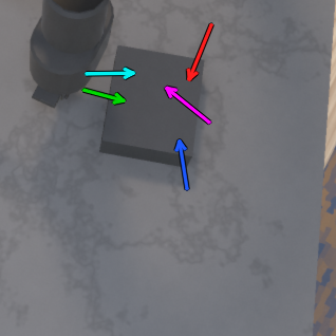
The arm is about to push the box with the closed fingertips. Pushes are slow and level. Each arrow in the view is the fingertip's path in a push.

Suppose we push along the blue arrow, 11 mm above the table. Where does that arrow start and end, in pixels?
From [187, 188] to [179, 141]

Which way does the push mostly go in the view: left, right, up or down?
up

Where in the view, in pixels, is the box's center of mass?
[151, 106]

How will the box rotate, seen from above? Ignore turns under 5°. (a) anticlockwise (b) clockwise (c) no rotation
a
